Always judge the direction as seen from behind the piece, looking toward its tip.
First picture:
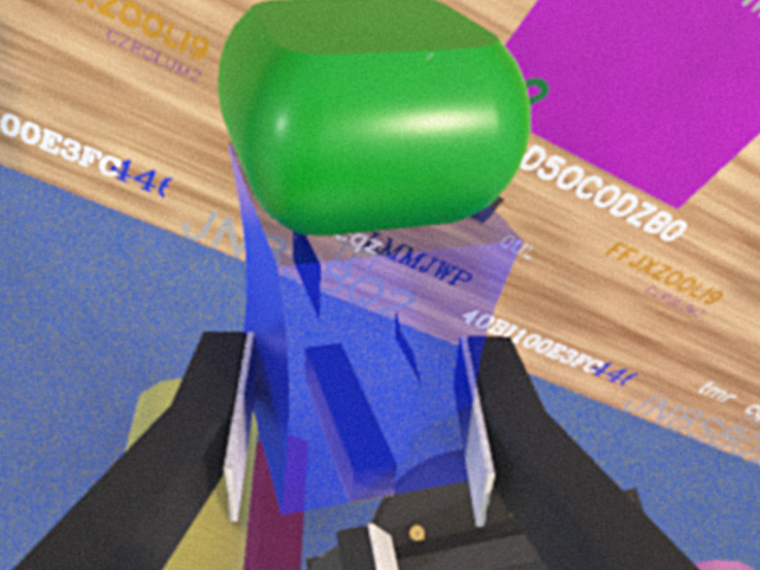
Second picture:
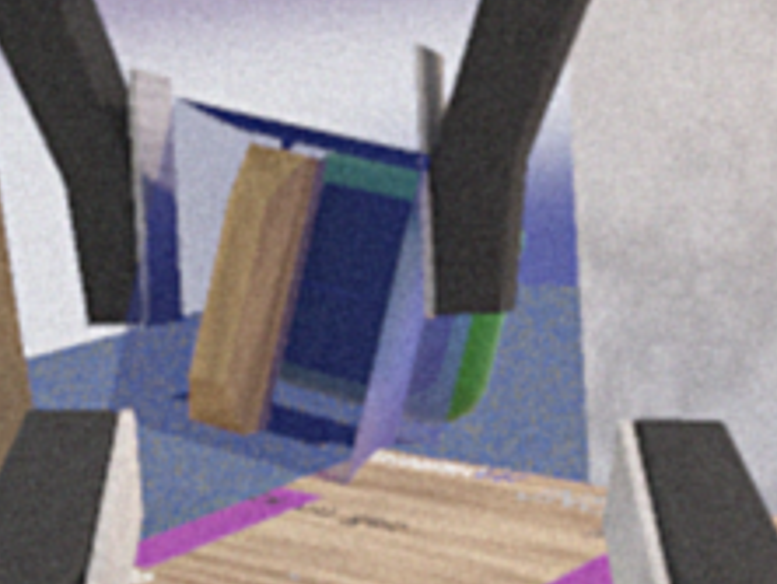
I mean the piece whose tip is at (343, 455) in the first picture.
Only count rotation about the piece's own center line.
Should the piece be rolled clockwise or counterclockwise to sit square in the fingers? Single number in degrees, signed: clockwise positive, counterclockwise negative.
16
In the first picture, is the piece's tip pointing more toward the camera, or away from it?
away
